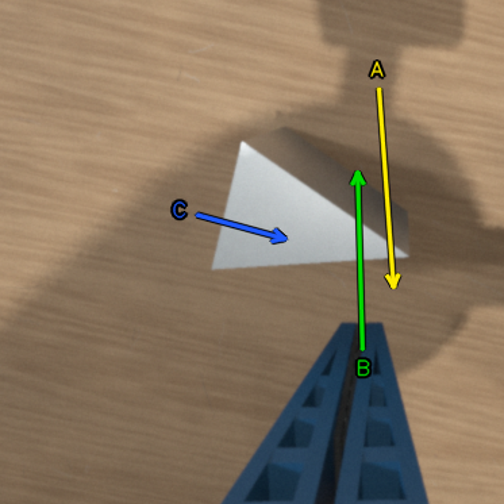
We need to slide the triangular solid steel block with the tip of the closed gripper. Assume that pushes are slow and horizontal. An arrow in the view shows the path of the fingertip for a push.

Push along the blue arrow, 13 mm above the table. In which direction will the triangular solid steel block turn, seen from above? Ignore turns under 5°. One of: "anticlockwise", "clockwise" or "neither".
anticlockwise
